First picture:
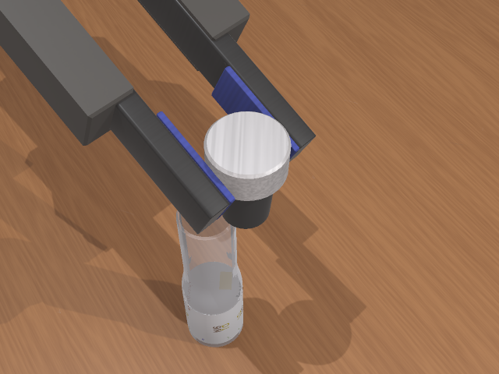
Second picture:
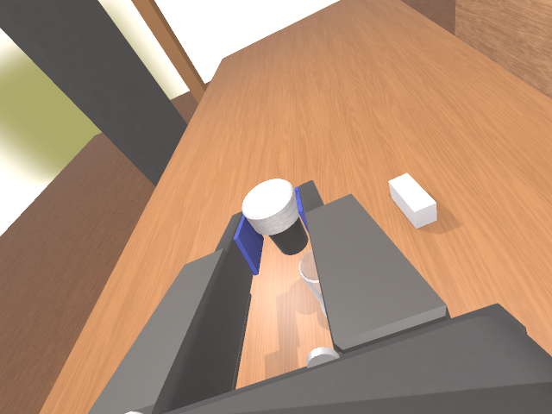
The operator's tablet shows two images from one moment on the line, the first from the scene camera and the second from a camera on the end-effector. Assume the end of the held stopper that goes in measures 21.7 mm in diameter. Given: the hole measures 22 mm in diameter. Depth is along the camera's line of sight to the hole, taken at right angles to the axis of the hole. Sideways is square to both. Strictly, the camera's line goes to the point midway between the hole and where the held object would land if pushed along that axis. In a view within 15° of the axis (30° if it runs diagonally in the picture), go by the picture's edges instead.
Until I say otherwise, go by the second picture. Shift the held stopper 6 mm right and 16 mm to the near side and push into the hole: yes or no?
No. Tilt the held stopper's rear end 2° to the near side, pivoting on its leading end. Then make that move, and guide it straight in.
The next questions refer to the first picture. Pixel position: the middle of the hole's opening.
[205, 214]
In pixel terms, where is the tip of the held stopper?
[245, 208]
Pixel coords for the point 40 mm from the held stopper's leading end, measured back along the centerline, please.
[247, 143]
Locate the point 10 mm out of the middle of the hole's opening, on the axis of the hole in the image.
[204, 200]
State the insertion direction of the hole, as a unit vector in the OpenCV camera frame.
[0.00, 0.61, 0.79]
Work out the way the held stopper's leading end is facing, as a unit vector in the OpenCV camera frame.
[-0.02, 0.58, 0.81]
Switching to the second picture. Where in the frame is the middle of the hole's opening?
[317, 263]
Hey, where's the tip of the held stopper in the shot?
[293, 242]
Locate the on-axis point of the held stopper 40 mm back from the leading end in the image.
[266, 198]
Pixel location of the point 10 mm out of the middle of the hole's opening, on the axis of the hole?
[312, 255]
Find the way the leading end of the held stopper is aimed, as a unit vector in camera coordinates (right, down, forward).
[0.40, 0.68, 0.62]
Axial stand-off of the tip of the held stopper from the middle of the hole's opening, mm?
10 mm
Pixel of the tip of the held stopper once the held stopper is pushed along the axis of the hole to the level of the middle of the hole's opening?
[299, 251]
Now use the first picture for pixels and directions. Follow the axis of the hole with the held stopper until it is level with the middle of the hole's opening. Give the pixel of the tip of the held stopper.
[245, 222]
